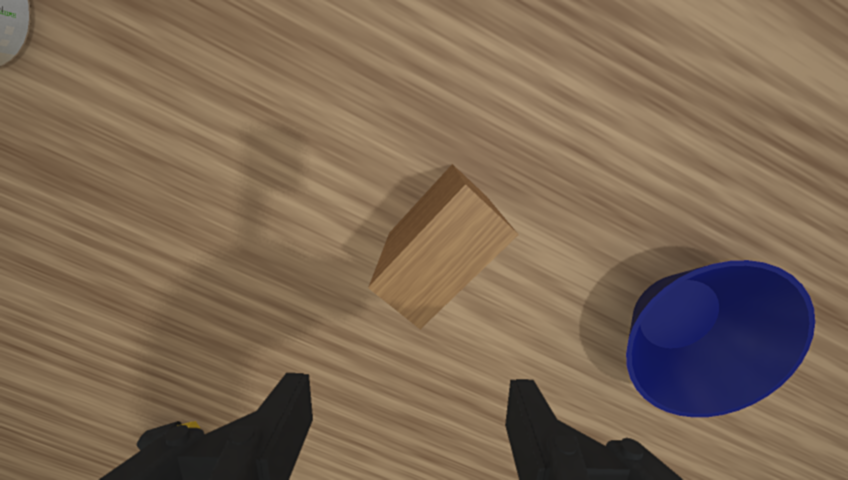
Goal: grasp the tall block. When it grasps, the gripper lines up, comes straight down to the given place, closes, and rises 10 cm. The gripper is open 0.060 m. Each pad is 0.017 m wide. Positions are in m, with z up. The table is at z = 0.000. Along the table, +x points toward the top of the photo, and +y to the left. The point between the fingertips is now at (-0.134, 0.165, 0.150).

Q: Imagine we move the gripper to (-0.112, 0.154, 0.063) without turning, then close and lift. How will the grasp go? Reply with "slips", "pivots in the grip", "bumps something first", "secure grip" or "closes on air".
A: secure grip

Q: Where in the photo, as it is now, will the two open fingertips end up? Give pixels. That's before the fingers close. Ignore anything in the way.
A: (381, 242) and (497, 245)

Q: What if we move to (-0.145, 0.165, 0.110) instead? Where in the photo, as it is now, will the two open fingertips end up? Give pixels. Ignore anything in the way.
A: (343, 349) and (485, 353)

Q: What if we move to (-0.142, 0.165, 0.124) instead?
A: (334, 366) and (491, 370)

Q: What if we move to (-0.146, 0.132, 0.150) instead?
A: (418, 429) and (608, 434)

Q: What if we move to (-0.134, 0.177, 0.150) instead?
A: (273, 396) and (468, 401)
